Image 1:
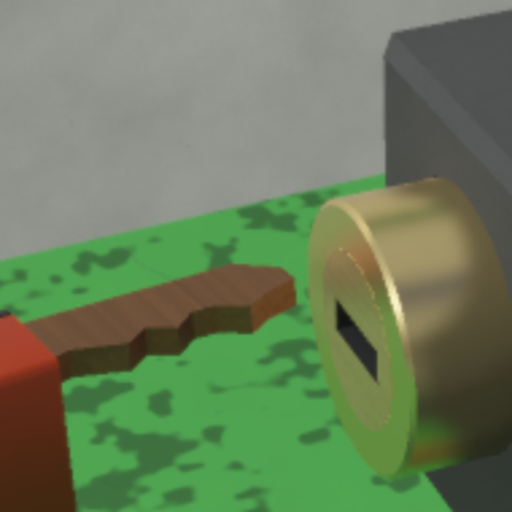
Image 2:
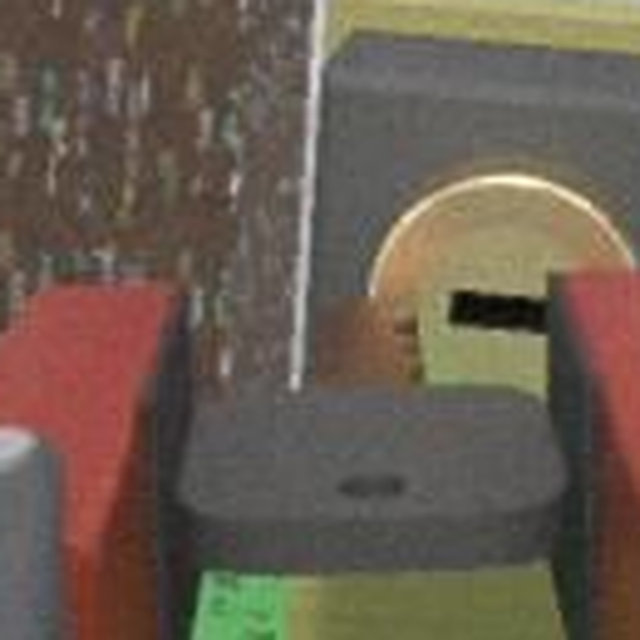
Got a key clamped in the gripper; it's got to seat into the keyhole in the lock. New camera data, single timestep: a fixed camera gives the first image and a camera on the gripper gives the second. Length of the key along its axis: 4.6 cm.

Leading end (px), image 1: (288, 285)
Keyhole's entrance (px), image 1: (356, 340)
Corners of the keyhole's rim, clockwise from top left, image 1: (335, 296), (378, 351), (378, 385), (336, 329)
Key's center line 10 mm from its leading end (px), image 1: (174, 318)
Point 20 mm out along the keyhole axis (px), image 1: (106, 396)
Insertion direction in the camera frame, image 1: [0.93, -0.19, 0.31]
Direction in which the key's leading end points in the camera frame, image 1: [0.89, -0.24, 0.39]
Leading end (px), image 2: (367, 313)
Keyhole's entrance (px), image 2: (504, 312)
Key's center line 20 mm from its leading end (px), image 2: (370, 396)
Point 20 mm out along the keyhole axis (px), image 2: (495, 391)
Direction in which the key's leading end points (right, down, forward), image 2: [-0.02, -0.28, 0.96]
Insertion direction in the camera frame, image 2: [0.09, -0.26, 0.96]
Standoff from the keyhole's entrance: 1.6 mm
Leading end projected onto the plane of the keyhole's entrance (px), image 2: (369, 307)
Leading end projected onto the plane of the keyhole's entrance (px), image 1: (307, 281)

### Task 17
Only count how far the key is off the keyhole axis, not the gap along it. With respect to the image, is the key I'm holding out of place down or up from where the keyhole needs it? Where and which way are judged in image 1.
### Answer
up

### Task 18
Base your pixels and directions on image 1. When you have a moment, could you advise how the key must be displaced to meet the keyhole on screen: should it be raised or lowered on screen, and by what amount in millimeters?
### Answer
Lowered, 5.3 mm

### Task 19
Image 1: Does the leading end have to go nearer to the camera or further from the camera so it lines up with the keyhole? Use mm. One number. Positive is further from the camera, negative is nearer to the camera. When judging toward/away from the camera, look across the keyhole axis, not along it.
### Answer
-9.3

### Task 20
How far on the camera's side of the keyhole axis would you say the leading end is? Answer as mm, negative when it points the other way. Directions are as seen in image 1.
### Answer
-9.3

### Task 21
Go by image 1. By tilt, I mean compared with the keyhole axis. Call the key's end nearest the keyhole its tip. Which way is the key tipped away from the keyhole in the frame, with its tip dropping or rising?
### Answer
rising

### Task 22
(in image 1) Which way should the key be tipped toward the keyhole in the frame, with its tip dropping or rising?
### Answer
dropping

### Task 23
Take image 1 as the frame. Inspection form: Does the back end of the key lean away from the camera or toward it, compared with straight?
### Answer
The back end leans 5° toward the camera.

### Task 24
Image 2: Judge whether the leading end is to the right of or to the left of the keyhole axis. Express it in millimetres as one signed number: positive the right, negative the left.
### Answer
-10.5

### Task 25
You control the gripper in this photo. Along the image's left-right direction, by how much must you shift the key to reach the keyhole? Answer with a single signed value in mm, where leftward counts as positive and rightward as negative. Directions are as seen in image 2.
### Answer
-10.5 mm
